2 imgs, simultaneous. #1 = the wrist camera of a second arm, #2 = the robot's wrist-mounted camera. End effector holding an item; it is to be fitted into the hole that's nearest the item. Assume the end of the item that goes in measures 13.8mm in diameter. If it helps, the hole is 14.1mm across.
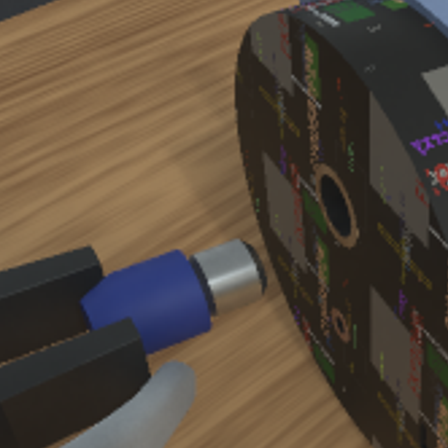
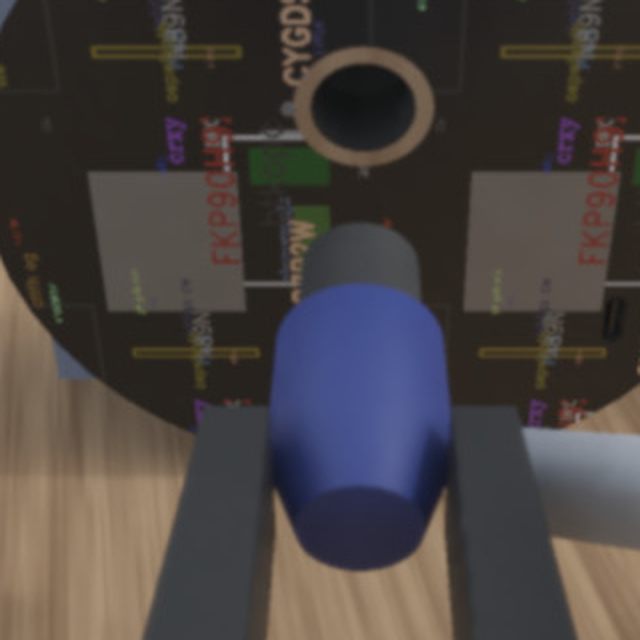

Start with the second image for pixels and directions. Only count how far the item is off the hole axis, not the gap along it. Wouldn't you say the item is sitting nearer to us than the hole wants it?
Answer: No

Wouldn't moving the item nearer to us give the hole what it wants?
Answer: Yes

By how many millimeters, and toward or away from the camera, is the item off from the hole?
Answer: 9 mm away from the camera.
